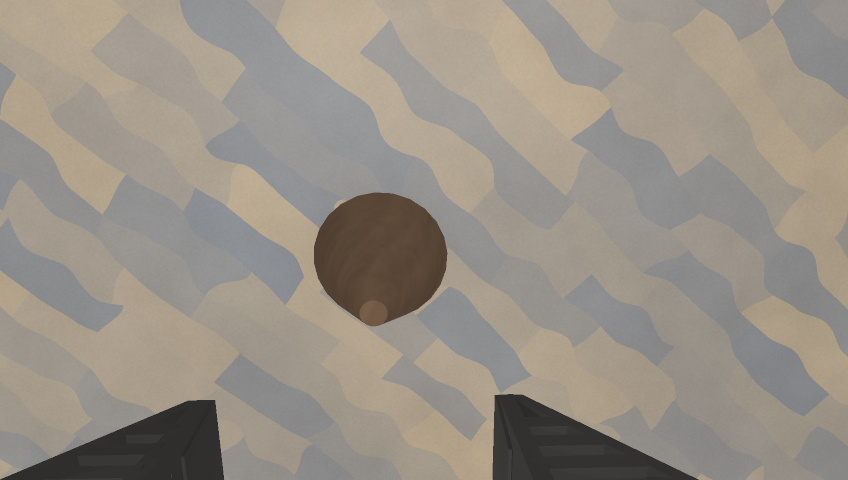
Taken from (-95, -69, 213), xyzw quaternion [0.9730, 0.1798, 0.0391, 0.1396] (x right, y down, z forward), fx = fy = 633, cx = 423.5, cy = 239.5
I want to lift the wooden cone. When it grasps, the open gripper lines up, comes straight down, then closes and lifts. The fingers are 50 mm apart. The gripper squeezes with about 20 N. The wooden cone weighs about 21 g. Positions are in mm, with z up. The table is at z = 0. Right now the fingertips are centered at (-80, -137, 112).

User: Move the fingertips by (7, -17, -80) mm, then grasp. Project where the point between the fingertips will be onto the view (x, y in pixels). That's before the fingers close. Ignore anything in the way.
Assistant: (380, 340)

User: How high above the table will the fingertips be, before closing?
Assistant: 32 mm

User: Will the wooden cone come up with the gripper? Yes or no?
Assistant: No
